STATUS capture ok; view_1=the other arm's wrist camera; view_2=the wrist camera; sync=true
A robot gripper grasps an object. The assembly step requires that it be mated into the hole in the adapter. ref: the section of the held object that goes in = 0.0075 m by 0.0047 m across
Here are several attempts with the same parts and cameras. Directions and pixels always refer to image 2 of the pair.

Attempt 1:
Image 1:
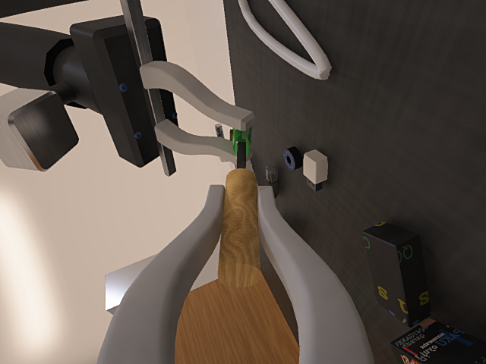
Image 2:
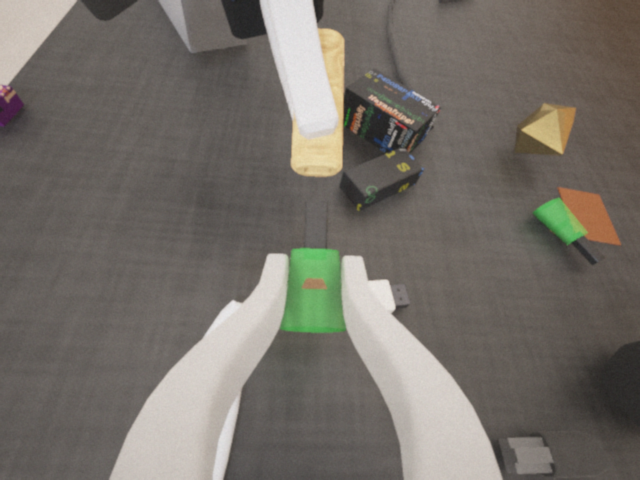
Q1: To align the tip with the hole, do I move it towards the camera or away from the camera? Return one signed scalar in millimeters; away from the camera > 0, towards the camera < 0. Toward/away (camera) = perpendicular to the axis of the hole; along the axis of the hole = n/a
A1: 0.0

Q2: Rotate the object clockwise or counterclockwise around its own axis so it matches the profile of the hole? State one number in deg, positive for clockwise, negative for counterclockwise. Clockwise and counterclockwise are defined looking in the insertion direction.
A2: 0

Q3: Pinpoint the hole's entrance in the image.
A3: [317, 170]

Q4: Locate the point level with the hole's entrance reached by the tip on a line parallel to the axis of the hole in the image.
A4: [317, 170]

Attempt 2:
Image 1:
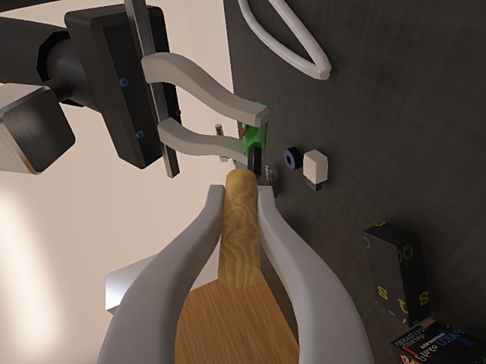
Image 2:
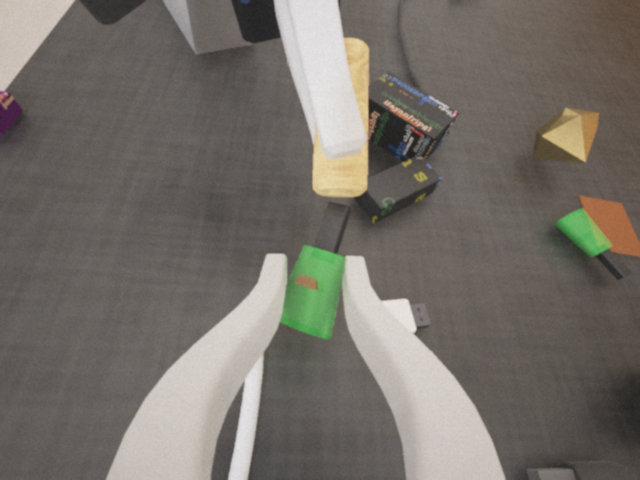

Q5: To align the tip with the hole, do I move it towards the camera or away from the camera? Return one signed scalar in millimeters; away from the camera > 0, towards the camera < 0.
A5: -6.3

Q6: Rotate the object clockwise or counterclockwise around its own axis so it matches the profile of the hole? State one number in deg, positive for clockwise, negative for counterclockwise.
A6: 24

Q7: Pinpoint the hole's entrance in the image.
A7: [340, 192]

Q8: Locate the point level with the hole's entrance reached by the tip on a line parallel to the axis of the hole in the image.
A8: [340, 197]

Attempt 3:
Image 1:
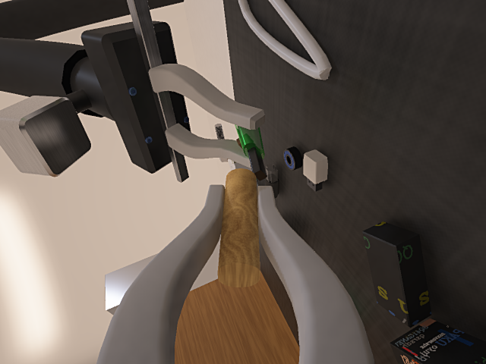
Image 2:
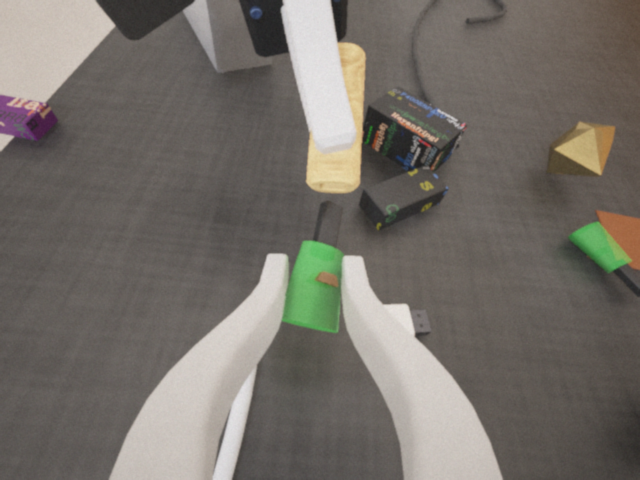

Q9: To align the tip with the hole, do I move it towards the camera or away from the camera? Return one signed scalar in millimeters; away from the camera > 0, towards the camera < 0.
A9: -9.3

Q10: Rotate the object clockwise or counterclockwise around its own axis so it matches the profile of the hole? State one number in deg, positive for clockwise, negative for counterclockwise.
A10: -34

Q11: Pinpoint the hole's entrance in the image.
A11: [333, 187]

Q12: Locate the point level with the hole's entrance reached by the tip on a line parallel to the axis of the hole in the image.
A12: [332, 196]

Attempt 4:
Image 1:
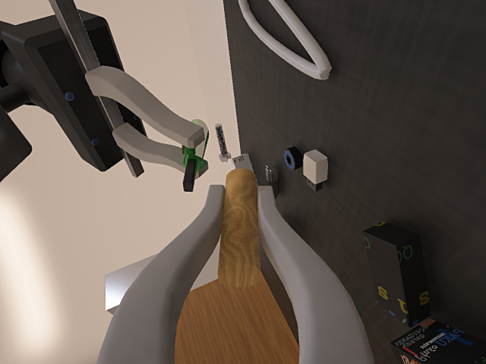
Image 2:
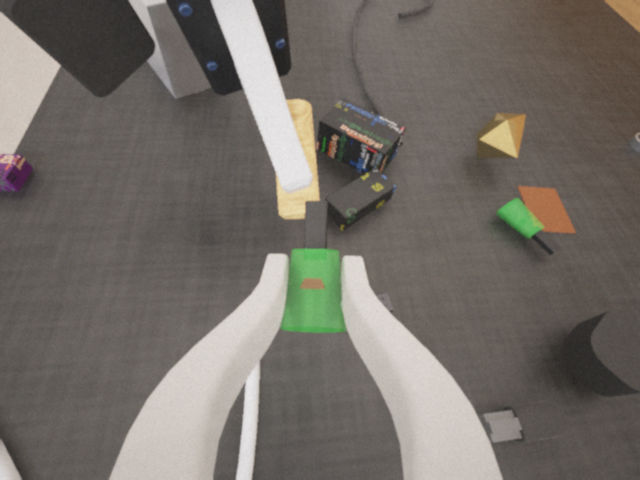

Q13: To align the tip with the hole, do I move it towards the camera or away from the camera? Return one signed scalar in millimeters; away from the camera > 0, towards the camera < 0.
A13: 26.2

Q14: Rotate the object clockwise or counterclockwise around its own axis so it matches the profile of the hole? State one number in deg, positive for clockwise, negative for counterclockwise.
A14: 4

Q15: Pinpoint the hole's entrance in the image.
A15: [300, 216]

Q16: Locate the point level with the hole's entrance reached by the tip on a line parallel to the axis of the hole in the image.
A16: [316, 199]
